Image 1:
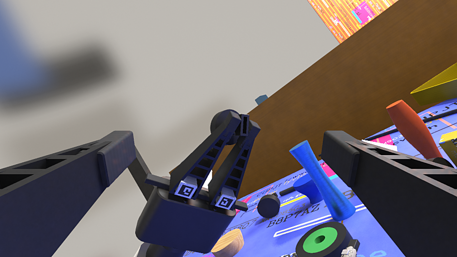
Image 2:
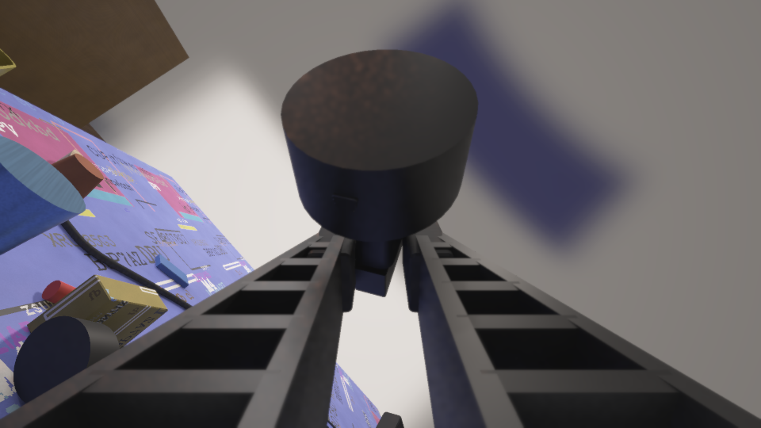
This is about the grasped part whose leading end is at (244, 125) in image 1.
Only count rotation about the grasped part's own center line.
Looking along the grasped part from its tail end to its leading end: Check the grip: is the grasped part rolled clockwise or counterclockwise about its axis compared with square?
clockwise
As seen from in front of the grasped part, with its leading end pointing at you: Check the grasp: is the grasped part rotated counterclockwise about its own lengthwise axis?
yes
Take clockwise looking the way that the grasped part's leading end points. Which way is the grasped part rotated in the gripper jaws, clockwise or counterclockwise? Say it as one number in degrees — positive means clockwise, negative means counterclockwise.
17
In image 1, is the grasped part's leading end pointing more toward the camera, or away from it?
toward
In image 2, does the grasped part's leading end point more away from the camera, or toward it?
away
